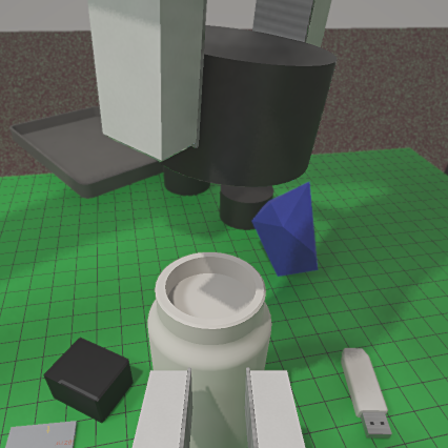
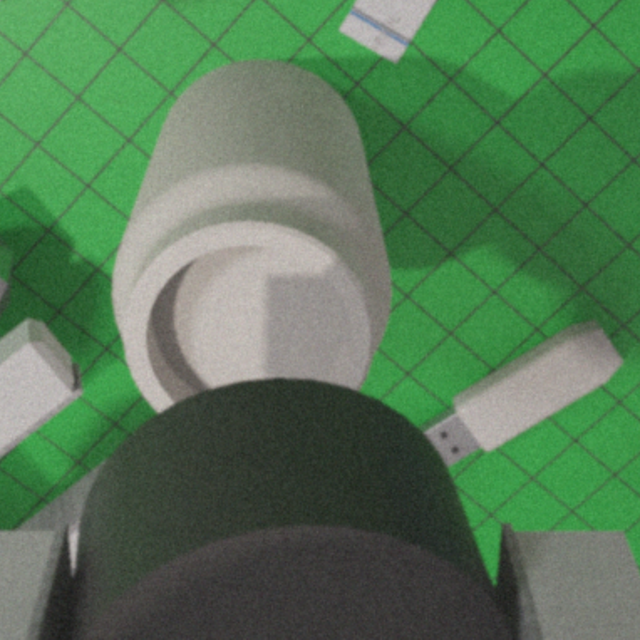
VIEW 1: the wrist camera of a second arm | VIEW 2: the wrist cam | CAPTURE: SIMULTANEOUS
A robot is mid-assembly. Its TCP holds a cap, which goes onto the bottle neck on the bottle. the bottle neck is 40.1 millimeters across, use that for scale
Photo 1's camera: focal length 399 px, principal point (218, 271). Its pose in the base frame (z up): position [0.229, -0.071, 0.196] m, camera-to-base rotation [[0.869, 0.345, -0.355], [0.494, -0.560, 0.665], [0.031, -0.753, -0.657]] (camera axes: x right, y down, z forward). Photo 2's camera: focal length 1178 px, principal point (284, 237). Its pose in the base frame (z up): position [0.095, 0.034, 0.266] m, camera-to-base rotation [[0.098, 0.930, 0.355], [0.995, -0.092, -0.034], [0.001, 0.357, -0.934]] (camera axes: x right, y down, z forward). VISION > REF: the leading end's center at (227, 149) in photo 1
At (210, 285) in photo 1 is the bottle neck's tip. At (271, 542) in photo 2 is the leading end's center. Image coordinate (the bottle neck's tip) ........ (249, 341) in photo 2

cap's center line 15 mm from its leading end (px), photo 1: (235, 94)
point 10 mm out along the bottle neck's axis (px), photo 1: (211, 264)
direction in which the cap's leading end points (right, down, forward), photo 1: [-0.12, 0.78, 0.62]
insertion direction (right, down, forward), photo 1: [-0.03, 0.75, 0.66]
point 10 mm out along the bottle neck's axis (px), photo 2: (247, 370)
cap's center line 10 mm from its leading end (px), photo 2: (279, 599)
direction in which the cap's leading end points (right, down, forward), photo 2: [-0.09, -0.40, 0.91]
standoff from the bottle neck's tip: 50.6 mm
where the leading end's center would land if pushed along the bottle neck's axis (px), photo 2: (274, 352)
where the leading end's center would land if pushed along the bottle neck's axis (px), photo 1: (221, 281)
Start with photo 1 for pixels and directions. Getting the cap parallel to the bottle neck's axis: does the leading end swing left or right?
right
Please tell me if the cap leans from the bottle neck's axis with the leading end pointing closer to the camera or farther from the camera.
closer
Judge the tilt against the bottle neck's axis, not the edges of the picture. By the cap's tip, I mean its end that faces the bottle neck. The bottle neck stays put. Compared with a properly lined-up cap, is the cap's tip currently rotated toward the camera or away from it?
The tip is rotated 3° toward the camera.
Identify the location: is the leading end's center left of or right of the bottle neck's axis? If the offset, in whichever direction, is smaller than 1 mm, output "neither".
right
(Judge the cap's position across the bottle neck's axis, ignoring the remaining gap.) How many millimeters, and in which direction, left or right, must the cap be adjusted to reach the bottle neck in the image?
3.9 mm, left
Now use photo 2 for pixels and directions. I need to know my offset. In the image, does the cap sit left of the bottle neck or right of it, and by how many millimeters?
Right of it, 4.1 mm
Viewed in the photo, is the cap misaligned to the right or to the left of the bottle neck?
Right
